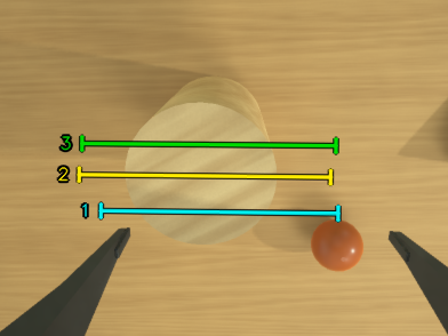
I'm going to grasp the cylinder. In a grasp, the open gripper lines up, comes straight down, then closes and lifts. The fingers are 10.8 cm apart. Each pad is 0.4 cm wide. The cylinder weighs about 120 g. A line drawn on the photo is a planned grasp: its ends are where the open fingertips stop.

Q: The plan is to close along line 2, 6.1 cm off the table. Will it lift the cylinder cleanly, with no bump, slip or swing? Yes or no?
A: Yes
